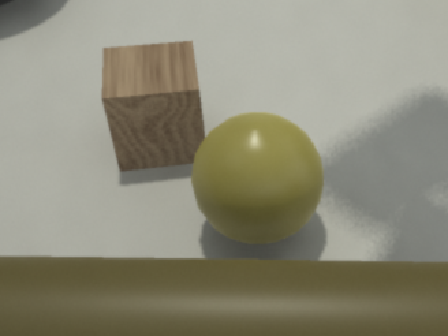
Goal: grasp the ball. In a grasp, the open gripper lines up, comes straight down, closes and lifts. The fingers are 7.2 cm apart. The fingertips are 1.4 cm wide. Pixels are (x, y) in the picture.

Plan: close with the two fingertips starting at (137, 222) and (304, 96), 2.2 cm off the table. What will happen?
It's held firmly, and lifts cleanly.
